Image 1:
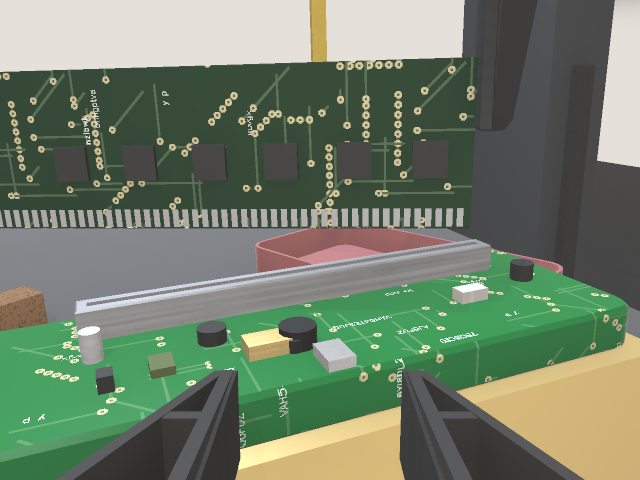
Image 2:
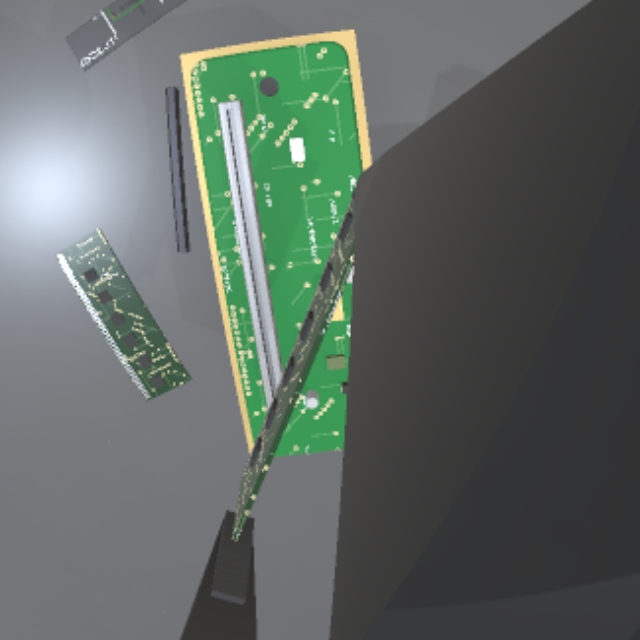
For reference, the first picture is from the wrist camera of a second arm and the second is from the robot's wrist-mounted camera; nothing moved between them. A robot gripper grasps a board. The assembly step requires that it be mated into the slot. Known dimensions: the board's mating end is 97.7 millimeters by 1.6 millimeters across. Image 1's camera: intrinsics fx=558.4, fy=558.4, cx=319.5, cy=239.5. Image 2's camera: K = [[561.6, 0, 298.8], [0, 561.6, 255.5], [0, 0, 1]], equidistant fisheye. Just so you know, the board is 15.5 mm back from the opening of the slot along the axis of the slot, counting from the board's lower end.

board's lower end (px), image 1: (222, 227)
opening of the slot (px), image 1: (306, 269)
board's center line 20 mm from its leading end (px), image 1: (214, 127)
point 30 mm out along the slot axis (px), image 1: (302, 143)
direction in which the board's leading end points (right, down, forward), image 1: [0.03, 0.96, 0.28]
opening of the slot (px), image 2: (253, 269)
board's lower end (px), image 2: (295, 349)
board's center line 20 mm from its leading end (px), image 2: (294, 380)
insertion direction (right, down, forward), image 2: [0.00, -0.24, 0.97]
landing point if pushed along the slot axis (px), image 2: (295, 330)
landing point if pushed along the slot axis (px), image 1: (227, 298)
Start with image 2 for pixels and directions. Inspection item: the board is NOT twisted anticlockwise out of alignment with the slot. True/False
True
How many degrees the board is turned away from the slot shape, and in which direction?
27.8° clockwise
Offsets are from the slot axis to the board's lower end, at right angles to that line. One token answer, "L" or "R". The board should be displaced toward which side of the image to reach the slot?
L
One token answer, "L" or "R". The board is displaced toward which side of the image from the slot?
R
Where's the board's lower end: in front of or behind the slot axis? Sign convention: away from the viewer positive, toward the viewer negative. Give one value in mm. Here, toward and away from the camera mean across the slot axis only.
18
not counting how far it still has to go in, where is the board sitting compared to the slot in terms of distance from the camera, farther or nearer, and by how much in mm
farther, 18 mm
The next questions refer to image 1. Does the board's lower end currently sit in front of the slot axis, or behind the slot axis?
in front
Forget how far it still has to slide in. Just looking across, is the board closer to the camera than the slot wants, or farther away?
closer
